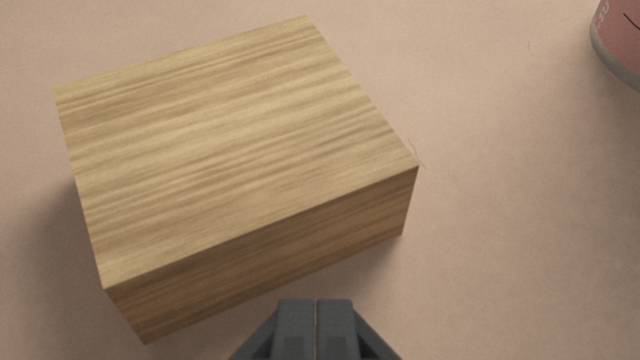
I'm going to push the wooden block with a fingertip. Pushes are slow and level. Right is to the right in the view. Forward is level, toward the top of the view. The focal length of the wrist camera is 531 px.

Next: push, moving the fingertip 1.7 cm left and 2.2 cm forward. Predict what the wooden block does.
It slides, and turns clockwise by about 10° (seen from above).
